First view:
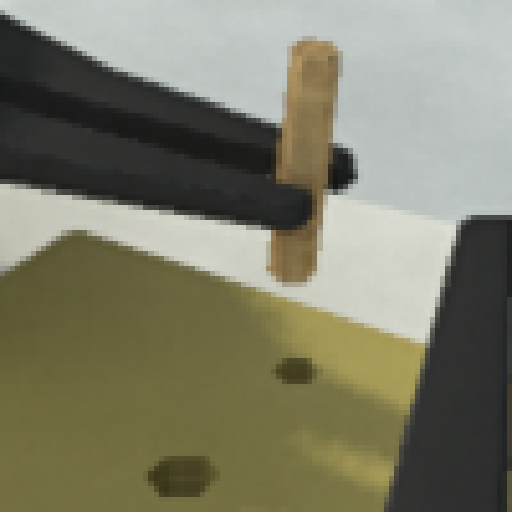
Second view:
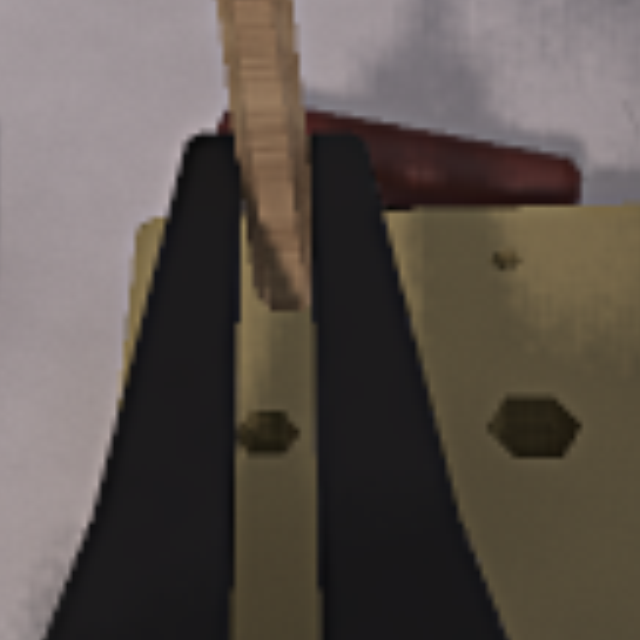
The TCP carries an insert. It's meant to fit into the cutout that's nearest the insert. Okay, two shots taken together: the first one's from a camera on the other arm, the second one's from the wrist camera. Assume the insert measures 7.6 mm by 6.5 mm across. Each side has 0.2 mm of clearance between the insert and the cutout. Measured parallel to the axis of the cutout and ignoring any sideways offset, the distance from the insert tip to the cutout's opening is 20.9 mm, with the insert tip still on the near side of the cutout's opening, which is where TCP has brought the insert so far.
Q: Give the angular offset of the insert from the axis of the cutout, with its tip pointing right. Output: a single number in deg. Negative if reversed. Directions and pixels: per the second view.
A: 3

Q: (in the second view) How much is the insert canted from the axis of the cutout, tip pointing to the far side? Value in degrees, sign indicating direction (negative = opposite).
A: -5

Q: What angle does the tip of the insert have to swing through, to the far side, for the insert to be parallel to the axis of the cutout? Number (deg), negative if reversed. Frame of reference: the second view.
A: 5

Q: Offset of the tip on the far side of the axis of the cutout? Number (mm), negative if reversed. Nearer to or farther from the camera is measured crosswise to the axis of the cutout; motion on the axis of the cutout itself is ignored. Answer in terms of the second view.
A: 1

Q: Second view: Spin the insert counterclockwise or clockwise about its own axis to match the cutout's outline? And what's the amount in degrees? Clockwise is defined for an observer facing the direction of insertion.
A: Can't tell exactly from this view: probably between 12° clockwise and 17° counterclockwise. A closer look or another angle would help.
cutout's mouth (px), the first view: [297, 371]
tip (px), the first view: [291, 273]
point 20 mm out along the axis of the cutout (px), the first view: [296, 267]
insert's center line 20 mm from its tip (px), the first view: [303, 161]
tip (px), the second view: [289, 294]
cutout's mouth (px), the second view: [266, 433]
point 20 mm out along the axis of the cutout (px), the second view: [259, 308]
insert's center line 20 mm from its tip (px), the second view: [271, 143]
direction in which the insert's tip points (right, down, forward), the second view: [0.10, 0.84, 0.53]
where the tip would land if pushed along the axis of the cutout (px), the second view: [294, 425]
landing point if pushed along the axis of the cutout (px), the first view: [291, 383]

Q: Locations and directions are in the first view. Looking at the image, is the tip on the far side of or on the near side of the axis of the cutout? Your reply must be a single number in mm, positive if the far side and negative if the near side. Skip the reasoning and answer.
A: -3

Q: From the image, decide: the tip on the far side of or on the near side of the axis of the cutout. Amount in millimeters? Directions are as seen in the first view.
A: 3 mm to the near side

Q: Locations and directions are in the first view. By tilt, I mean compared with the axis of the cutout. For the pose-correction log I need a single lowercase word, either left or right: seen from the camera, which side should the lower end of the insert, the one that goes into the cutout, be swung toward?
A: right
